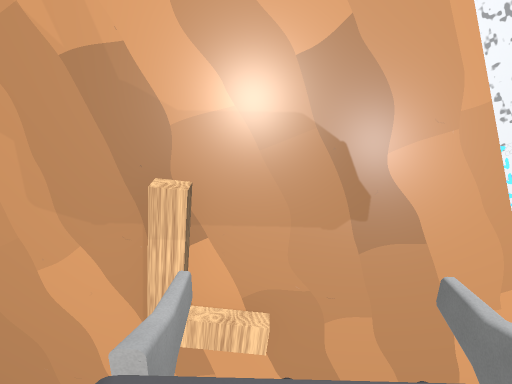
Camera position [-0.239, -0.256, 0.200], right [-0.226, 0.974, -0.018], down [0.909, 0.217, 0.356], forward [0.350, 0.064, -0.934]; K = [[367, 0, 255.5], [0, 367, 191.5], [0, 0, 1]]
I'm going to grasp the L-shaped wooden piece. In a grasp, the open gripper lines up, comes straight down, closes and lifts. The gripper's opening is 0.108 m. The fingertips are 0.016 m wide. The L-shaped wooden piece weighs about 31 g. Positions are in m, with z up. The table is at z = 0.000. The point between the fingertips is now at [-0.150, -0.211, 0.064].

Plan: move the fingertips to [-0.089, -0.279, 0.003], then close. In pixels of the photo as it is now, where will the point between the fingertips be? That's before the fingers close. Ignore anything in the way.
[173, 287]

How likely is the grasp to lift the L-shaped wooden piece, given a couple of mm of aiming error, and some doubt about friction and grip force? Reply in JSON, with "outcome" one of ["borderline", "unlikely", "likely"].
{"outcome": "likely"}

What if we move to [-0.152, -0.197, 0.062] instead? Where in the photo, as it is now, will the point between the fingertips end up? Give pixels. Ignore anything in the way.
[347, 287]

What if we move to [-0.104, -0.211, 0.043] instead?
[285, 335]
